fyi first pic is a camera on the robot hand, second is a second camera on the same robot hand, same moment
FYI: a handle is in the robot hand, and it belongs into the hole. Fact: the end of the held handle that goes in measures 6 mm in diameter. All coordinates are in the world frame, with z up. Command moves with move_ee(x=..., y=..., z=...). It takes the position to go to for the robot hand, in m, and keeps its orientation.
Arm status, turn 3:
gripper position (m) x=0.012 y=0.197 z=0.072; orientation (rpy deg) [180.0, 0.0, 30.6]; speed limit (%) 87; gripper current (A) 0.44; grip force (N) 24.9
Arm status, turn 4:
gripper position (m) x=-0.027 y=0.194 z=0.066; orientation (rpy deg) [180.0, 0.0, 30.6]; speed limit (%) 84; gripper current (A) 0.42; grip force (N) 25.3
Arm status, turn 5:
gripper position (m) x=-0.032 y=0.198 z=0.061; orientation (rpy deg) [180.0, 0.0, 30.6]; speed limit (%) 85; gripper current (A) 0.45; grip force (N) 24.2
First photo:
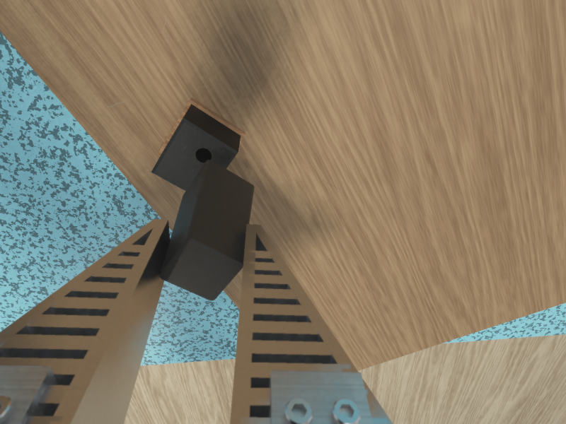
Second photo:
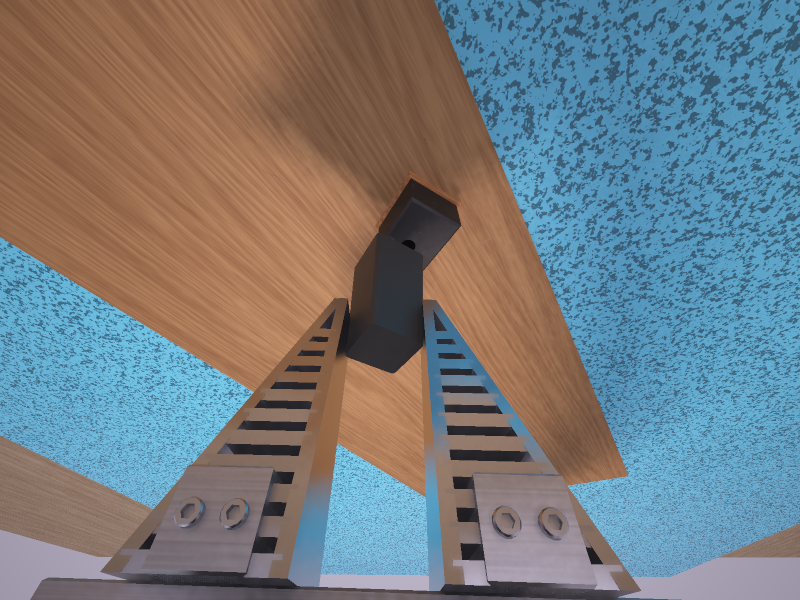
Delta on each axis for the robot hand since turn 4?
x=-0.005 y=0.004 z=-0.005
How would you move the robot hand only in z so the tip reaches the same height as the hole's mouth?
move_ee(x=-0.032, y=0.198, z=0.056)
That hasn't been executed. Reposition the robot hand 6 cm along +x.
move_ee(x=0.028, y=0.198, z=0.061)
